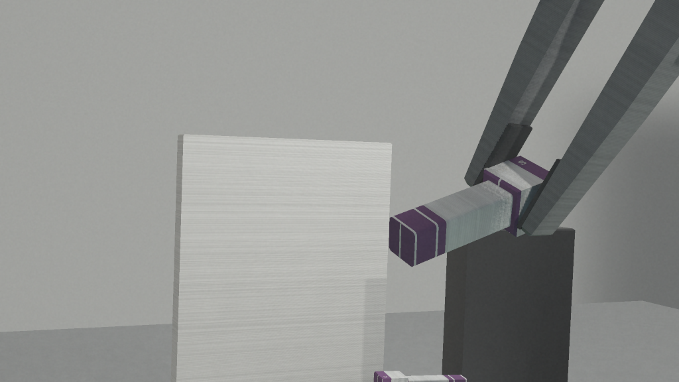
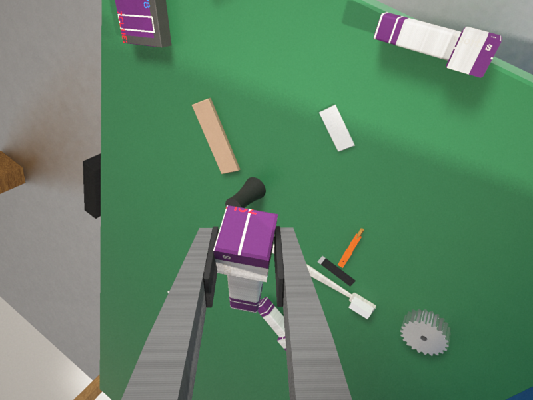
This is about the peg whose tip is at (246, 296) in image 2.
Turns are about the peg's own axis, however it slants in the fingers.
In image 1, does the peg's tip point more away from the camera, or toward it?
Toward
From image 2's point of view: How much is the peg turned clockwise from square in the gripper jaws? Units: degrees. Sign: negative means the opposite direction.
11
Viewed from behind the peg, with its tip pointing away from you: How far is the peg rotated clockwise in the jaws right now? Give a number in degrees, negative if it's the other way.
11
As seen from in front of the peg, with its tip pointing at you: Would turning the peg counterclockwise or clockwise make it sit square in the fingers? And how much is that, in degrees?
Clockwise, 11 degrees
